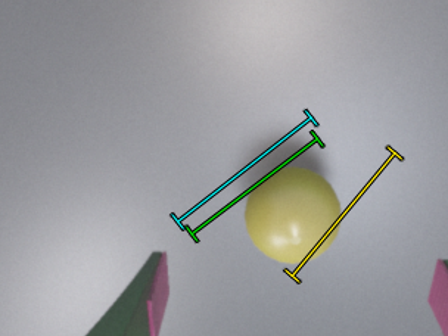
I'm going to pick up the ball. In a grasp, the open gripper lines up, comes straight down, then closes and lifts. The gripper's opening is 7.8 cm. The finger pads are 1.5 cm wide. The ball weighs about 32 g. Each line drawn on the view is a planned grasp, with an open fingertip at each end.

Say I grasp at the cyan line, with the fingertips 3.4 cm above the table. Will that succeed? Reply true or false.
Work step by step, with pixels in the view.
Open fingertips: (177, 221) and (311, 117)
Way in: clear.
Between the pads: nothing. They close 0.8 cm to the side of it.
Answer: false
